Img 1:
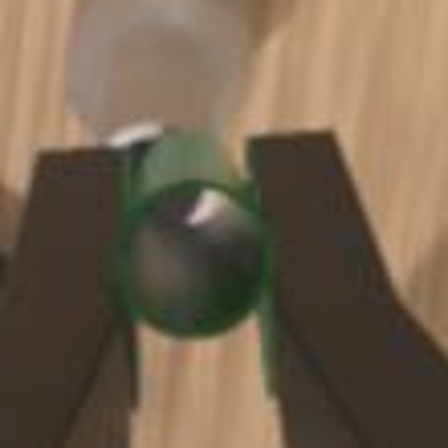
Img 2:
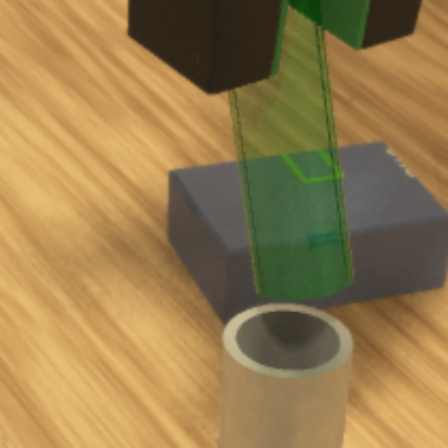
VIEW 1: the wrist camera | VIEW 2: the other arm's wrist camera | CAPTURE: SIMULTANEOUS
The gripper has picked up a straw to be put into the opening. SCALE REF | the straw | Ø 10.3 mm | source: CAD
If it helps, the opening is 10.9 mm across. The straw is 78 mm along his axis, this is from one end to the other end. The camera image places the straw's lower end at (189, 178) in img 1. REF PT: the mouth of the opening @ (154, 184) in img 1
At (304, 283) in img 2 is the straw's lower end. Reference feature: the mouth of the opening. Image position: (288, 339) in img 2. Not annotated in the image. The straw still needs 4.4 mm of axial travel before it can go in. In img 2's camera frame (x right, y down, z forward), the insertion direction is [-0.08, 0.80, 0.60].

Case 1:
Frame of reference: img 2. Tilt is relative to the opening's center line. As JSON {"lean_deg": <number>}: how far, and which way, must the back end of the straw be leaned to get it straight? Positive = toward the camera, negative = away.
{"lean_deg": 14}
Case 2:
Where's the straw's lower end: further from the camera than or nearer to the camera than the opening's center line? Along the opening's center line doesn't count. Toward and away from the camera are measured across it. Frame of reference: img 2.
Further
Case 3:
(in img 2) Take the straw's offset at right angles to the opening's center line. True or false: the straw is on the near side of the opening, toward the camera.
False
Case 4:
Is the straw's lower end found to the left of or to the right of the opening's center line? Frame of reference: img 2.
Right
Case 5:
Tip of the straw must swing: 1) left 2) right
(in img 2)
1
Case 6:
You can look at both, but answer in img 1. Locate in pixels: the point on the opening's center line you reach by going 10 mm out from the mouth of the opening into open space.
(153, 220)
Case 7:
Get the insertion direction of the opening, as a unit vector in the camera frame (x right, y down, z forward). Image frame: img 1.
[-0.07, -0.24, 0.97]
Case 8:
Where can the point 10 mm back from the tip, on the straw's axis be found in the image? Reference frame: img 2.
(292, 191)
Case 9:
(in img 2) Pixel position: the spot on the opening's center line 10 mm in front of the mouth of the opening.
(294, 257)
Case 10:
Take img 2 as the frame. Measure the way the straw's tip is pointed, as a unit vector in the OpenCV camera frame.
[0.12, 0.91, 0.39]
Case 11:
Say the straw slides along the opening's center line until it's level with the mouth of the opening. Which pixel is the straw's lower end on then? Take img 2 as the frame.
(302, 318)
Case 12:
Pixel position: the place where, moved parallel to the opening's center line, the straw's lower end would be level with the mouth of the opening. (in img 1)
(188, 163)
